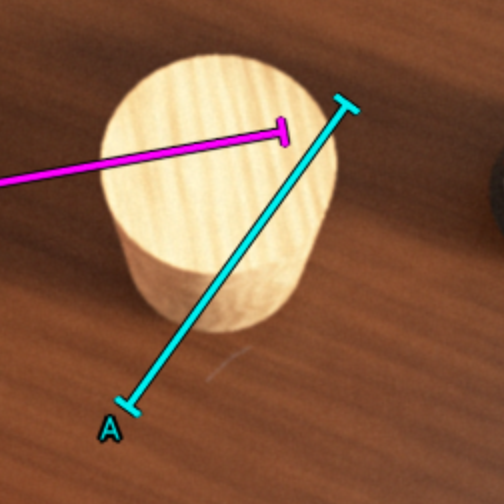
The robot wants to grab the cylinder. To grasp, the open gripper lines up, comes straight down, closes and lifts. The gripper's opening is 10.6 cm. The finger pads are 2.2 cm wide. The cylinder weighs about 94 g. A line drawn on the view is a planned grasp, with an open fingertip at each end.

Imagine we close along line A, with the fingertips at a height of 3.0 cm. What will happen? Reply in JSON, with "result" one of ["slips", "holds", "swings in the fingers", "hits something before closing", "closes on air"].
{"result": "holds"}
